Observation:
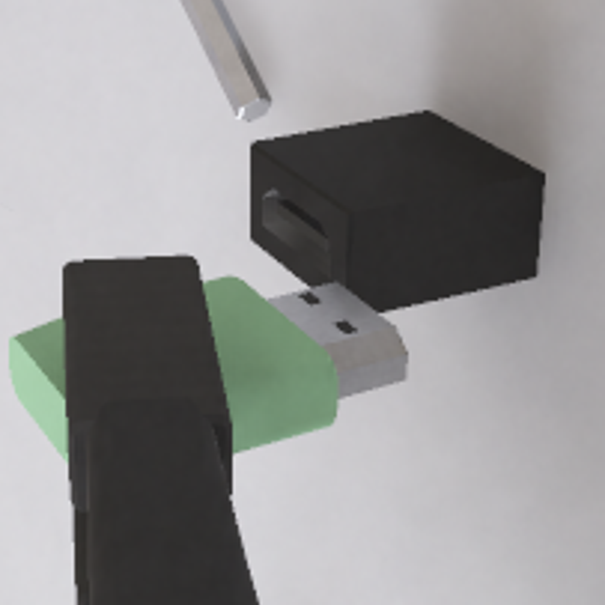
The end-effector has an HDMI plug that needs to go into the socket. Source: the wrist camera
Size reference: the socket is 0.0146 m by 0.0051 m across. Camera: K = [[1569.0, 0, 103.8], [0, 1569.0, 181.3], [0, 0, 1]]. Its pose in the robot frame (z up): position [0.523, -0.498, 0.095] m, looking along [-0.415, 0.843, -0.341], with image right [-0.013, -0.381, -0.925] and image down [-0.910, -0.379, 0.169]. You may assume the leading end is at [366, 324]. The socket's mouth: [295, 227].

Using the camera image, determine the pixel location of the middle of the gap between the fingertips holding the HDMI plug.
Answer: [133, 369]
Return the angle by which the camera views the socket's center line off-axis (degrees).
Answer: 64
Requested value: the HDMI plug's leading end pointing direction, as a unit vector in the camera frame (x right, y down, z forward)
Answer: [0.91, -0.19, 0.36]
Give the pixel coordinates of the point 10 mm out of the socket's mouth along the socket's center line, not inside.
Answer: [207, 245]
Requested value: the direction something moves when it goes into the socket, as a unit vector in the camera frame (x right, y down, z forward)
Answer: [0.92, -0.17, 0.34]
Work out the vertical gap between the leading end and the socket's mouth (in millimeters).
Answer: 2
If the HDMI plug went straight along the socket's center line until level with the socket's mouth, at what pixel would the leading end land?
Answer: [387, 319]
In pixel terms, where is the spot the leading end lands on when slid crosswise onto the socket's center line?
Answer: [275, 231]
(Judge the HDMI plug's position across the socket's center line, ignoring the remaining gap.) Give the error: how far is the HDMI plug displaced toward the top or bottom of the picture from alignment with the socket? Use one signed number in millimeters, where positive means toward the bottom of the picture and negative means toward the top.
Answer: +11 mm
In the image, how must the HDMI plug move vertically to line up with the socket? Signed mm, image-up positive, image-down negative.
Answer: +11 mm
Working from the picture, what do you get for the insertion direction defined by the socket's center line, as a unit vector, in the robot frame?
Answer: [0.00, 0.00, -1.00]
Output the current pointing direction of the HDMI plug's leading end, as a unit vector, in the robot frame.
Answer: [0.01, 0.03, -1.00]
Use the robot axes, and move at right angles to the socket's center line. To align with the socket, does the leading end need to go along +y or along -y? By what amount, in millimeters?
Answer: 18 mm +y
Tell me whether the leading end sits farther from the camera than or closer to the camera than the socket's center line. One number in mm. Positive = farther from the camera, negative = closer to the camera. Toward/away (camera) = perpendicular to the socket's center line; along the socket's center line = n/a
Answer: -15
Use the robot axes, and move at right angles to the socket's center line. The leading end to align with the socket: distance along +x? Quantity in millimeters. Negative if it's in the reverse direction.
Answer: +1
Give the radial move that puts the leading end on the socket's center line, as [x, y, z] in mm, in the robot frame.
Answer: [1.4, 18.0, 0.0]
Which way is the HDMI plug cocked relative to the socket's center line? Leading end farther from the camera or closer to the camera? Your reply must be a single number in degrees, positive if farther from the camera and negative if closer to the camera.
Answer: +1
